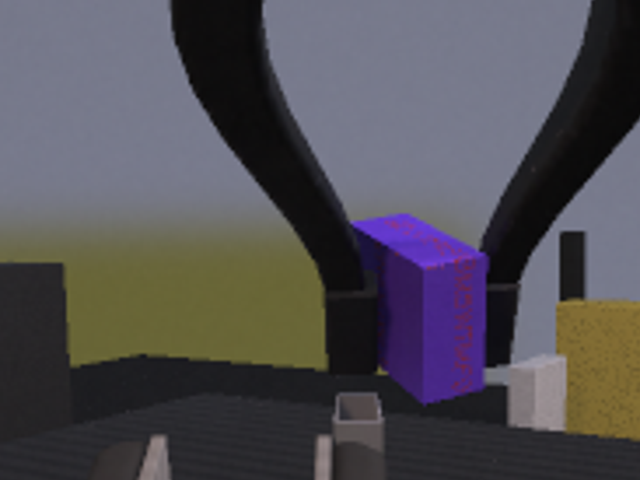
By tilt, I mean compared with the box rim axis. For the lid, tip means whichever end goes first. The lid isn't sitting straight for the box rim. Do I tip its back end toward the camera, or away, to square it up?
Away

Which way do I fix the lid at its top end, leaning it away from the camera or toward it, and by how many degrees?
Away from the camera, 17°

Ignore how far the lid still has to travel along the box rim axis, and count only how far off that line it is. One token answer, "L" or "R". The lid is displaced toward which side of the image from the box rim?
R

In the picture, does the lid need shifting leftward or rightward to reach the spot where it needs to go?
It needs shifting leftward.

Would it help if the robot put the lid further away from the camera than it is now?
No

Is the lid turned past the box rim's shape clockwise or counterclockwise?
counterclockwise

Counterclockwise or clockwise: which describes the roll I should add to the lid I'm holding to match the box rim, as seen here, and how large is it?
Clockwise, 24°.

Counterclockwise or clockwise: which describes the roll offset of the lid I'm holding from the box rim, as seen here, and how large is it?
Counterclockwise, 24°.

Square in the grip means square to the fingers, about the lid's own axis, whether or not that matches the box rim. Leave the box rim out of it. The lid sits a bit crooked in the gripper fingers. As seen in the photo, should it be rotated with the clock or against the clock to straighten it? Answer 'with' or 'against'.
with
